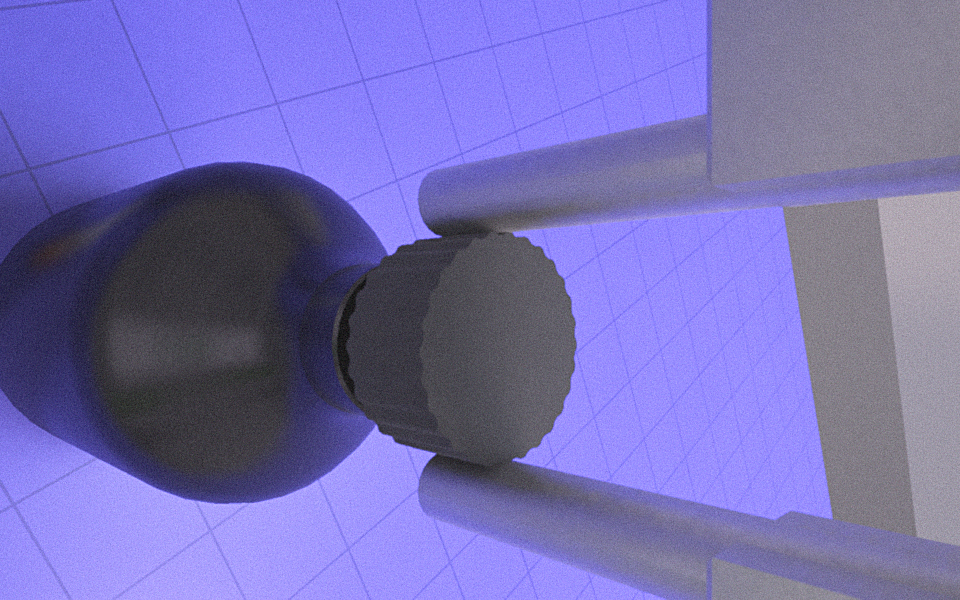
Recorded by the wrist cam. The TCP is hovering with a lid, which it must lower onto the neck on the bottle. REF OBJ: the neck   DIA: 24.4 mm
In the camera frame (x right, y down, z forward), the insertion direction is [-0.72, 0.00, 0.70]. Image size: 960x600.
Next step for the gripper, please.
It's lined up and straight, so slide it straight on.
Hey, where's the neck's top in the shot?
(401, 341)
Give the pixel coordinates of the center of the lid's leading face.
(434, 343)
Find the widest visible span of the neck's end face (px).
152 px
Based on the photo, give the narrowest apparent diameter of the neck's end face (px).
118 px
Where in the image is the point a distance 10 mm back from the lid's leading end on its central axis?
(483, 346)
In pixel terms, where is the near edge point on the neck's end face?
(337, 336)
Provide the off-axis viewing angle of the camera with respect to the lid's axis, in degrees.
42 degrees
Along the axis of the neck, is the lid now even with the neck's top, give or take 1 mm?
no
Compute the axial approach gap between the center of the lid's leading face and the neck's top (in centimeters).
0.75 cm
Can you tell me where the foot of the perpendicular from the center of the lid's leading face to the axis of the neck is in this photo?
(434, 343)
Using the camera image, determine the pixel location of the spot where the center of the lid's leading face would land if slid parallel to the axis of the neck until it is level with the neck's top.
(401, 340)
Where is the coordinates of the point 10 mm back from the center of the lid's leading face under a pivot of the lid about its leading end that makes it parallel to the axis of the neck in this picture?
(483, 346)
